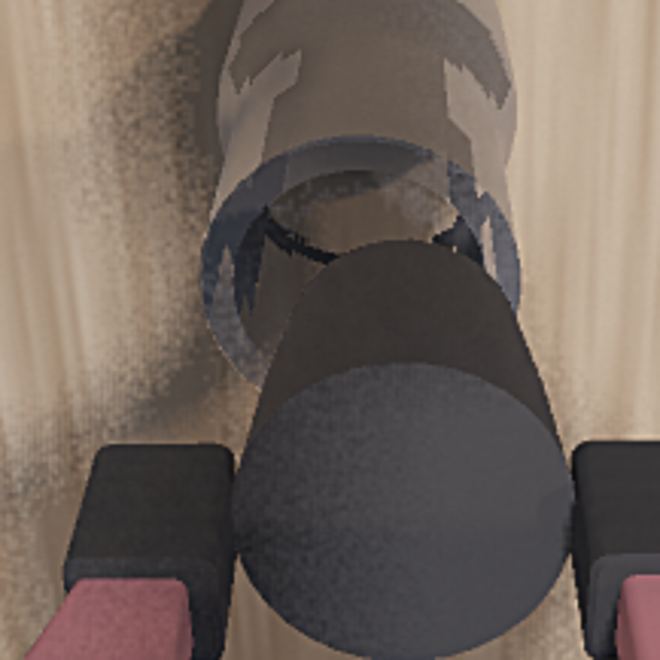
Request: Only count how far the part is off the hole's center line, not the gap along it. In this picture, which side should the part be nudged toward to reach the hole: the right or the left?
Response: It should be nudged toward the left.
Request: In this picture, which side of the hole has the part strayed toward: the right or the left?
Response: It has strayed toward the right.
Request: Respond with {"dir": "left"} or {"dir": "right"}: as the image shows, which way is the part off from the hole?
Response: {"dir": "right"}
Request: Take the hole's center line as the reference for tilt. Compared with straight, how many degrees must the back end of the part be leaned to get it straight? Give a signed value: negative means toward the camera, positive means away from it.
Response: +5.0°
